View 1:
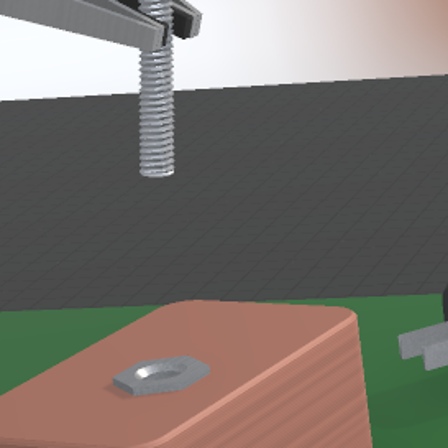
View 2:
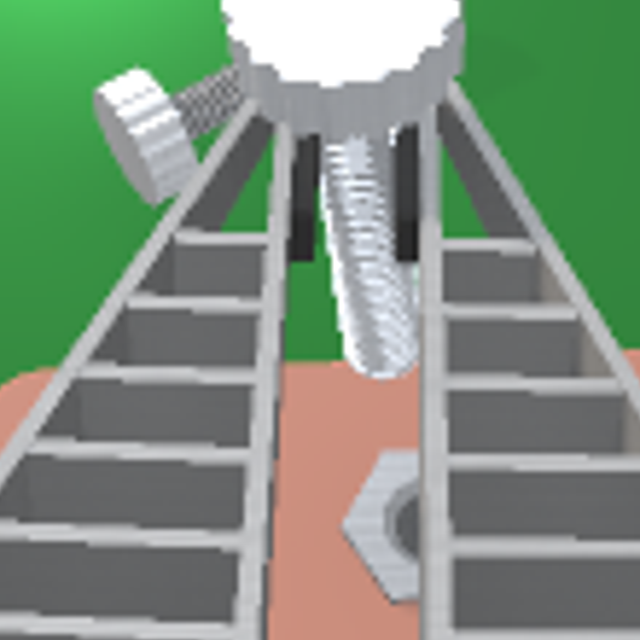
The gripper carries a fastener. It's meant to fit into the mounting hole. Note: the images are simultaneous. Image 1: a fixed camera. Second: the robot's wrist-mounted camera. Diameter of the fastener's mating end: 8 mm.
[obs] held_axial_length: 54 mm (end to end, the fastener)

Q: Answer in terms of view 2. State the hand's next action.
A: Tilt the fastener's tail end 5 degrees right and 5 degrees closer to the camera, pivoting on its tip. Shift the fastener 7.1 mm right. Then guide it straight in.

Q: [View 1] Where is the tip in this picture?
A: (156, 173)

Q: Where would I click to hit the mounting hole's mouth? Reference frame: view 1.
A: (160, 371)

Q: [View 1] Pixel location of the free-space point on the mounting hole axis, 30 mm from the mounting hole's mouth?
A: (143, 244)

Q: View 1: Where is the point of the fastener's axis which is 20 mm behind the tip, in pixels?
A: (156, 86)

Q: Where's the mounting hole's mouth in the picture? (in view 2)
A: (433, 521)

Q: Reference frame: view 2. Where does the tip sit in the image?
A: (383, 348)

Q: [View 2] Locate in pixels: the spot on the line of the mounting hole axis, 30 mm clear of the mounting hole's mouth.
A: (446, 416)

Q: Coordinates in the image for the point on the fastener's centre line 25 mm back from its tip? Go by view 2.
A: (366, 203)

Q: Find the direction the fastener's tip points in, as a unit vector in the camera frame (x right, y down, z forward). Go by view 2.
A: [0.07, 0.66, 0.75]

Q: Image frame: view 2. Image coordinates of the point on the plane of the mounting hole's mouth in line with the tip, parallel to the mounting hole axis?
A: (373, 515)

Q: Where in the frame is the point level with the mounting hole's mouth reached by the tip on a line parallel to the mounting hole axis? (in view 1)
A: (182, 361)

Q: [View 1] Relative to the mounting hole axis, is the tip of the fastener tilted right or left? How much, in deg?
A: 7 degrees left

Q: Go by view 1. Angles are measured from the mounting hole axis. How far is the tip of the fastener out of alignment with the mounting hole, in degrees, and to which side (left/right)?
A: 7 degrees, left
